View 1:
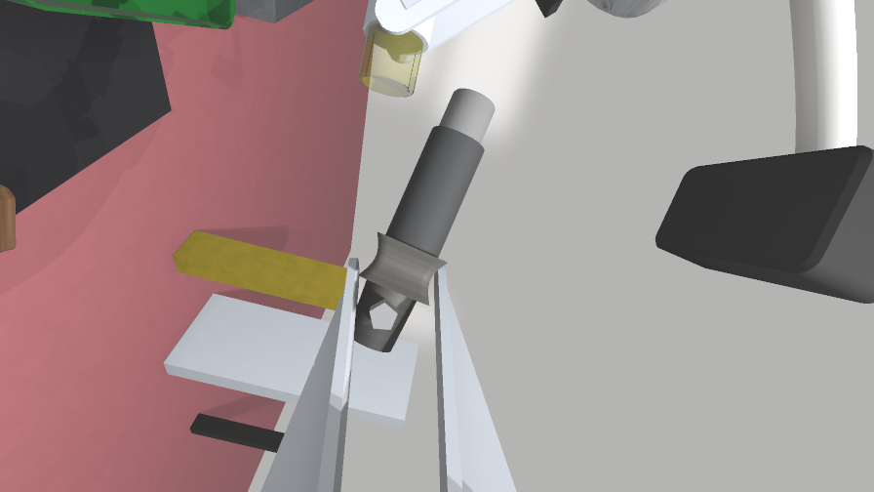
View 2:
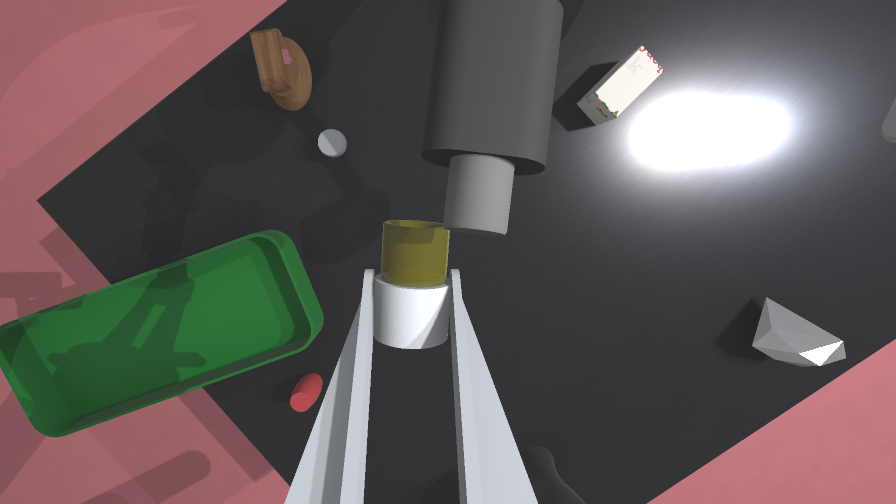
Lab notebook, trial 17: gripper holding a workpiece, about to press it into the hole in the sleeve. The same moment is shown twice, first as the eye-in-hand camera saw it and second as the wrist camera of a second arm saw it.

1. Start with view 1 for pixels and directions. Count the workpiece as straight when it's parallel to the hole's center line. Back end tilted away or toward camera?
toward
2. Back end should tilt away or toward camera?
away
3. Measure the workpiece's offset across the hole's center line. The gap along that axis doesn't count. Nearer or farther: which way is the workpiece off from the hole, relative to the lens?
Nearer
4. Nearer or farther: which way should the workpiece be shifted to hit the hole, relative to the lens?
Farther
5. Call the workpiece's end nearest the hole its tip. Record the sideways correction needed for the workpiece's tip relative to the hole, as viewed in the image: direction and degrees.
Left, 11.6°
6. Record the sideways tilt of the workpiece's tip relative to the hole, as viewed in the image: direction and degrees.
Right, 11.6°
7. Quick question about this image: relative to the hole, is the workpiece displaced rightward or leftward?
It's displaced rightward.
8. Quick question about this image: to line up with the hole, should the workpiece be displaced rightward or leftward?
It should be displaced leftward.
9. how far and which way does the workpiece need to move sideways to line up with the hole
25.9 mm left
